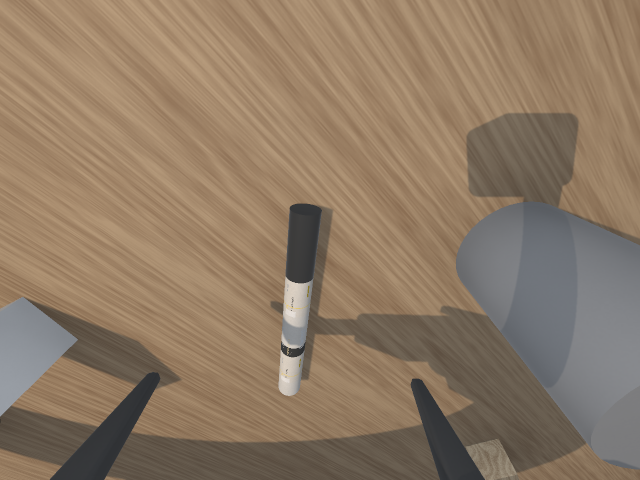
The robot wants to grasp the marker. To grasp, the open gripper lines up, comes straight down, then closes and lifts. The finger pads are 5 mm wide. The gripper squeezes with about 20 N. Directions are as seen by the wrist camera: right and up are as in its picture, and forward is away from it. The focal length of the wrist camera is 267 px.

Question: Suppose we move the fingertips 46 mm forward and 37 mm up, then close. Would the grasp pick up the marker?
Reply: Yes

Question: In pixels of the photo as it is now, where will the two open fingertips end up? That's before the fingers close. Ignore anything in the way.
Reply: (207, 271) and (383, 276)

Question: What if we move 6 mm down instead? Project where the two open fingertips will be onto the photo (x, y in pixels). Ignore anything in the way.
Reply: (160, 391) and (412, 397)

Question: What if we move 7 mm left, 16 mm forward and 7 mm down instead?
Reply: (163, 374) and (384, 380)
